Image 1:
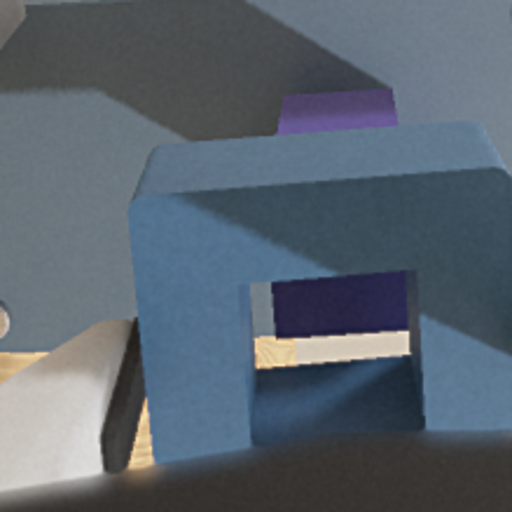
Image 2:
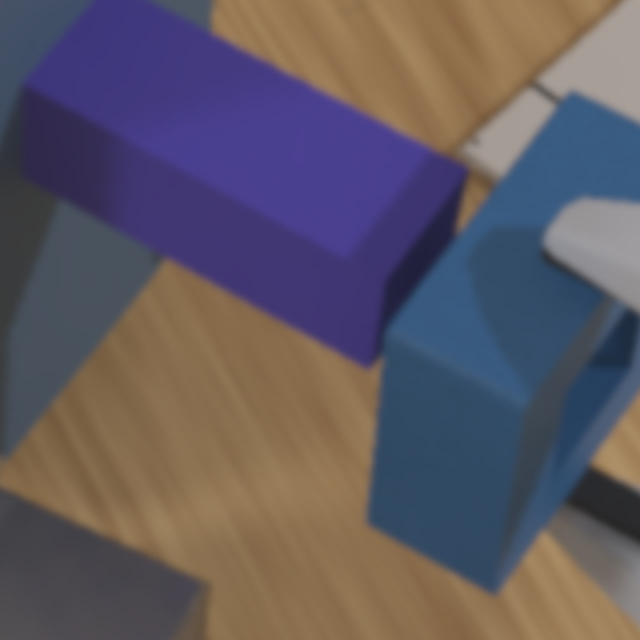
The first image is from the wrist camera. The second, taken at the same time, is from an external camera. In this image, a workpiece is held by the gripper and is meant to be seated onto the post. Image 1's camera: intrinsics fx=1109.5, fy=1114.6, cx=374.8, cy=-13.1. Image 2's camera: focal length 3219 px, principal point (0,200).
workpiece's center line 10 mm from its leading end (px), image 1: (332,344)
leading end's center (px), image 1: (328,289)
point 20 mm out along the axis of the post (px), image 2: (635,387)
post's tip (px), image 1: (341,269)
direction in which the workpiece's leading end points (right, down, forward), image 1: [-0.07, -0.18, 0.98]
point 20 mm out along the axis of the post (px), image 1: (342,385)
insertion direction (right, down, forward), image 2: [-0.82, -0.46, 0.33]
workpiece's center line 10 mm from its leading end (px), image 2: (573,366)
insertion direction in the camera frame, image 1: [-0.03, -0.19, 0.98]

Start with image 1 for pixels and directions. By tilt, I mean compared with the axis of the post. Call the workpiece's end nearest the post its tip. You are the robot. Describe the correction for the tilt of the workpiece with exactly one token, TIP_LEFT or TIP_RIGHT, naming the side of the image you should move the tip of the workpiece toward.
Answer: TIP_RIGHT
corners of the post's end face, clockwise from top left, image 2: (469,168), (451,261), (370,371), (385,280)
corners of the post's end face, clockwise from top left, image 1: (264,205), (409,196), (417,330), (275,340)

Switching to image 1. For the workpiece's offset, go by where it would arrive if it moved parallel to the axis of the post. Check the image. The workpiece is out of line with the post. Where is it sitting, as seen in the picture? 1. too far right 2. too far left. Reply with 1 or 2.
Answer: 2

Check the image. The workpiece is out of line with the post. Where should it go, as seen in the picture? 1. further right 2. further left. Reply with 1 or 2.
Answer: 1
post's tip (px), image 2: (419,270)
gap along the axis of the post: 5 mm

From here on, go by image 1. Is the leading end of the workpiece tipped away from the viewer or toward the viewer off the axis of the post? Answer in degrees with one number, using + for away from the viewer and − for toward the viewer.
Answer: +1
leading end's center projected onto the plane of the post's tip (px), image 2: (415,282)
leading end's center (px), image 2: (466,309)
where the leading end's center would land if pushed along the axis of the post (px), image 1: (329,265)
